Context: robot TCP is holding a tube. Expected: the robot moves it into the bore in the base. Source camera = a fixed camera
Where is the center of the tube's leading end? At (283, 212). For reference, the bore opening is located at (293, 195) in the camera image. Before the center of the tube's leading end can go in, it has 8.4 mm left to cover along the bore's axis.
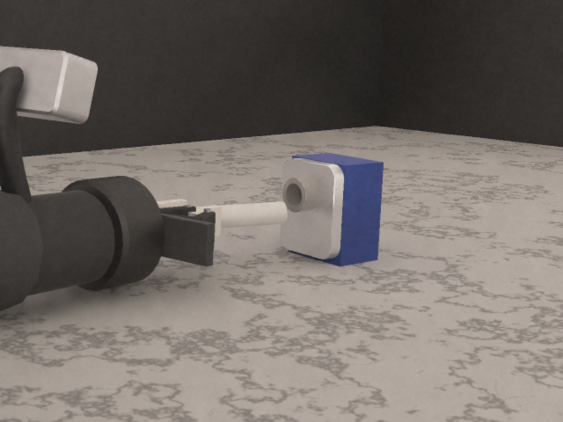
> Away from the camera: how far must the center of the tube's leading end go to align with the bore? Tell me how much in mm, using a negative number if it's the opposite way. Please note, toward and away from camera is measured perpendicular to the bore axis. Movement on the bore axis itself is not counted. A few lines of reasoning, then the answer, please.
Tip at (283, 212), bore at (293, 195)
Gap along the axis ≈ 8.4 mm
Pushed straight in, it lands at (292, 211)
Its miss has a component of 2.8 px further from the camera
Scale that way ≈ 1.03 px/mm
Offset = 2.8 / 1.03 = 2.7 mm
Final answer: -2.7

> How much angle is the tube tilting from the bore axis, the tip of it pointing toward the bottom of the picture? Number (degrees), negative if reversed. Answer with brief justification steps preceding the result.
Tip at (283, 212)
30 mm back along its center line: (239, 215)
If it were straight, that would be at (247, 217)
The difference has a component of 2.3 px toward the top of the picture
At about 1.58 px/mm, that's 2.3 / 1.58 = 1.5 mm
Its tail end leans asin(1.5 / 30) = 3° that way, so its tip points toward the bottom of the picture
Final answer: 3

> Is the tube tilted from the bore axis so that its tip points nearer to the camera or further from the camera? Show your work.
If it were straight, the tube would be seen about 49° from end-on
It's seen about 69° from end-on
Its tail end leans 69 - 49 = 20° further from the camera, so its tip points nearer to the camera
Final answer: nearer

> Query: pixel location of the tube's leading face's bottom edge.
(284, 223)

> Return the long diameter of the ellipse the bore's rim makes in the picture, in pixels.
24 px

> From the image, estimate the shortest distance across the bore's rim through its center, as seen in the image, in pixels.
16 px
